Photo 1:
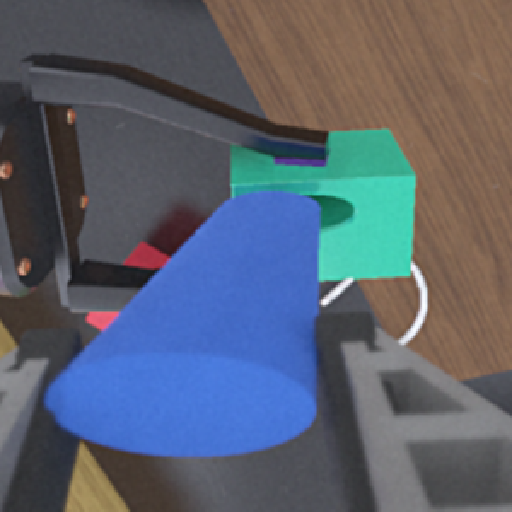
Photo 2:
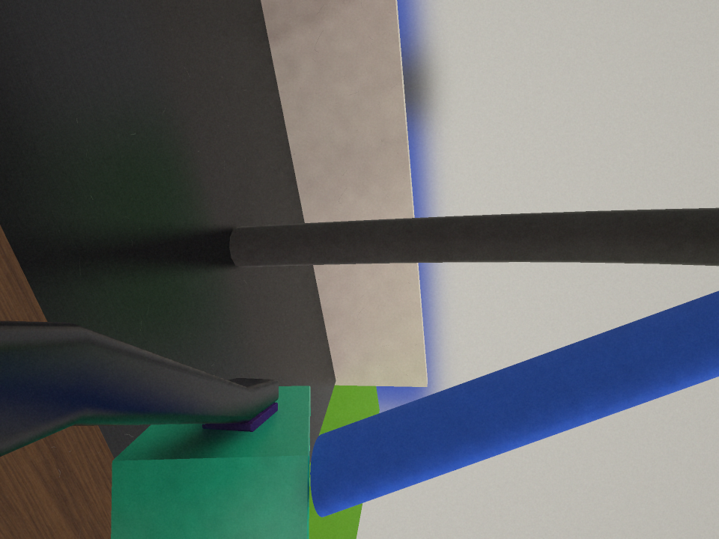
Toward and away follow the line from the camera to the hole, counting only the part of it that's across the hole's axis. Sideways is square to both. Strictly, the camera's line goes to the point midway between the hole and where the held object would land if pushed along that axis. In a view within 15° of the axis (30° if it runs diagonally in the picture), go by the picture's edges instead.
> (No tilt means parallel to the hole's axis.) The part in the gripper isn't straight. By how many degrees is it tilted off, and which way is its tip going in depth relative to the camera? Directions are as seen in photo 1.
22°, tip away from the camera
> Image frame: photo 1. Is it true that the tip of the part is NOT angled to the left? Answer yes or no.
yes
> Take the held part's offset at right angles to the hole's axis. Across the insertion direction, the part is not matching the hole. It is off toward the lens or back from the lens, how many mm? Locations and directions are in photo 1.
Toward the lens, 4.6 mm.
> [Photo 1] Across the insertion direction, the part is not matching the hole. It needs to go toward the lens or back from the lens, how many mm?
Back from the lens, 4.6 mm.
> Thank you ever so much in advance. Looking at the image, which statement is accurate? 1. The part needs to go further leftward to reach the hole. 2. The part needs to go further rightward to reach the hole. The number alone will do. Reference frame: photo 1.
2
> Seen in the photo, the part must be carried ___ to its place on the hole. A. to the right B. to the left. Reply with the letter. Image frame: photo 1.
A
